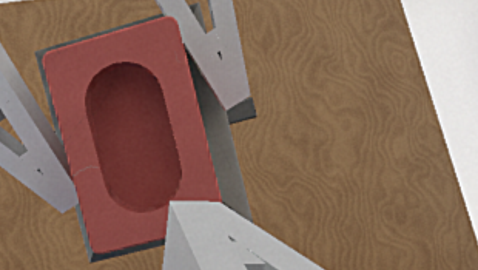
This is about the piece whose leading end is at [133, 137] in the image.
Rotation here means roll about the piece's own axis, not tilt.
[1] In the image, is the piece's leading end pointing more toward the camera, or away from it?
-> Toward
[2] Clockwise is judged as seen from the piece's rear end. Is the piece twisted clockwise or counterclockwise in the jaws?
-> Counterclockwise
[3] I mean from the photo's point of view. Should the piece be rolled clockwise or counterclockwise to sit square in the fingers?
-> Counterclockwise
